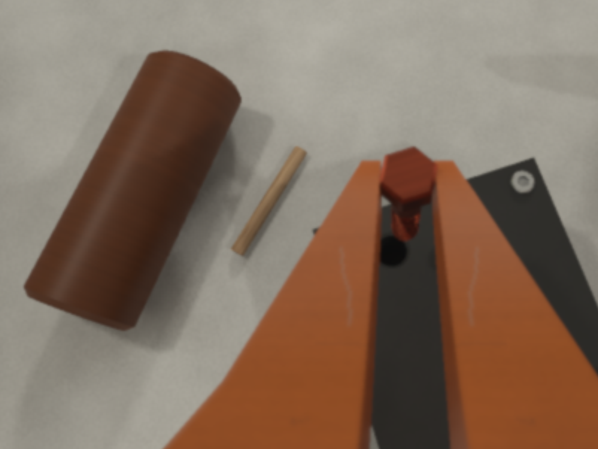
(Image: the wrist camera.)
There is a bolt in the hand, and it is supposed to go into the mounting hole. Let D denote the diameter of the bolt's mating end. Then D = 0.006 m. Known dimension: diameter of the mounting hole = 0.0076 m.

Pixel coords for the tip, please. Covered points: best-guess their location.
[404, 228]

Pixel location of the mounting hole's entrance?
[391, 250]

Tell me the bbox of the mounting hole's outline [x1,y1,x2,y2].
[375, 234, 407, 265]

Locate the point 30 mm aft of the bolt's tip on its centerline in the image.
[407, 182]

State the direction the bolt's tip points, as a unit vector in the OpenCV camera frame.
[-0.01, 0.35, 0.94]

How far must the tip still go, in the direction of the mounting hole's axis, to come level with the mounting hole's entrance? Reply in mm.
Hard to tell when looking along the axis: roughly 10 to 27 mm. A look from the side would settle it.

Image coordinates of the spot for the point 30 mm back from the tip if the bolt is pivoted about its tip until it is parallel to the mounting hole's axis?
[405, 186]

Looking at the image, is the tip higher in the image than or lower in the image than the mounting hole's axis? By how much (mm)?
Higher, 1 mm

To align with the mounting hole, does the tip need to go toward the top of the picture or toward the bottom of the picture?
Down

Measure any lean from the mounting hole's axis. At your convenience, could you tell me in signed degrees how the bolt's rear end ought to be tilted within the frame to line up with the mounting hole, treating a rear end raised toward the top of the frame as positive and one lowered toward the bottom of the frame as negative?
-2°

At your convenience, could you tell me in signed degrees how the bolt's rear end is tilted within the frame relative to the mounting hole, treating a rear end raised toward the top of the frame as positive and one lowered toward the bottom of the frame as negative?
+2°
